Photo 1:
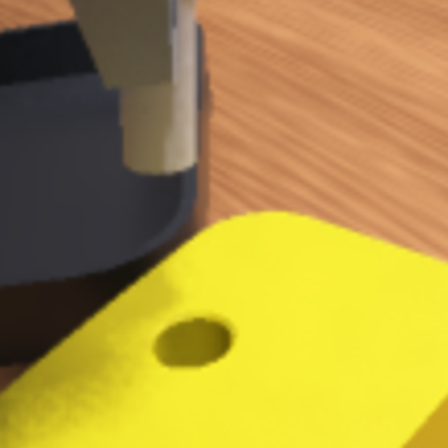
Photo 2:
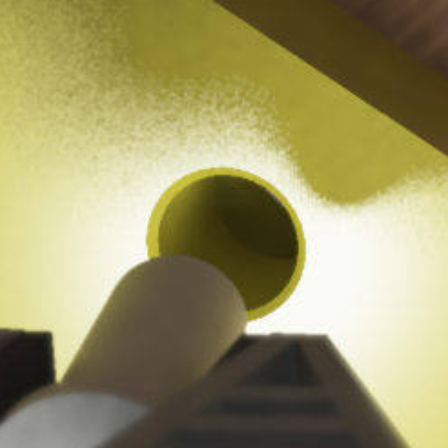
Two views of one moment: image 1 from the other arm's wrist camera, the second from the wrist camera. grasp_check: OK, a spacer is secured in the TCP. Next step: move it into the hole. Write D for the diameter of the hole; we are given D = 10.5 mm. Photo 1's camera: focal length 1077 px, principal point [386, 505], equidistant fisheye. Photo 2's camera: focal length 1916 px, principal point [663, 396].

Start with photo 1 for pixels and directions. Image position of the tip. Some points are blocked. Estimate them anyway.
[159, 158]

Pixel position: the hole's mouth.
[191, 339]

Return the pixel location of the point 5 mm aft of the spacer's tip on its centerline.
[158, 119]

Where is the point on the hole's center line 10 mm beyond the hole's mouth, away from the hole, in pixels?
[181, 277]

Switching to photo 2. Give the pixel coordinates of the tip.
[177, 320]

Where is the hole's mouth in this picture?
[226, 246]

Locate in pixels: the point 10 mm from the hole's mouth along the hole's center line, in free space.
[193, 277]

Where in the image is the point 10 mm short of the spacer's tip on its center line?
[149, 380]

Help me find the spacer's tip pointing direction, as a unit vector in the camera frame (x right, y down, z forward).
[-0.08, -0.38, 0.92]

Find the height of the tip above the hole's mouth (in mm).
25.4

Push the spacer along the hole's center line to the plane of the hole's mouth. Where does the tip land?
[264, 235]

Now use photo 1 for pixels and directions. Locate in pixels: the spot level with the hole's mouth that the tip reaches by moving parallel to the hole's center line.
[187, 325]

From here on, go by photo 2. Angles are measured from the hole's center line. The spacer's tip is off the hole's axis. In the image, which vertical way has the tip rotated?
Up

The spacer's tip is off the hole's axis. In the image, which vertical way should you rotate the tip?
Down

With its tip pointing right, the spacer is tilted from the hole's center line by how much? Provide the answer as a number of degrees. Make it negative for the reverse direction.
-5

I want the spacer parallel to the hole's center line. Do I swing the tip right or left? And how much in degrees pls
5 deg right

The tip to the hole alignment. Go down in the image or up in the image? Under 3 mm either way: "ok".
ok

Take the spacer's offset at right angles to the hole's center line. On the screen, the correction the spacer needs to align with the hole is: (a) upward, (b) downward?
(b) downward

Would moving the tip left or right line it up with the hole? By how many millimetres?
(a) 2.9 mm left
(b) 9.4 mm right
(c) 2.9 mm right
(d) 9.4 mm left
a

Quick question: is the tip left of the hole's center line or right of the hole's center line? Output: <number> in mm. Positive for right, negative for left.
2.9

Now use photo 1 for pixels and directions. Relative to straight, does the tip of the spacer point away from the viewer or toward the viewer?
toward

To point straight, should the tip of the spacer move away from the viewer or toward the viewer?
away
